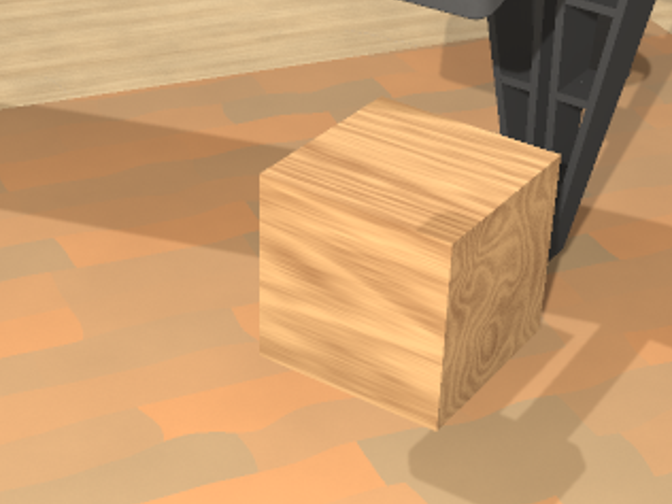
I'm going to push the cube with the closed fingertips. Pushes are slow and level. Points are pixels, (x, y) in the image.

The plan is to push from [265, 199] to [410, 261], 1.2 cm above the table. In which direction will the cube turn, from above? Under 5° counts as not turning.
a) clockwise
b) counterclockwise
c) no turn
a
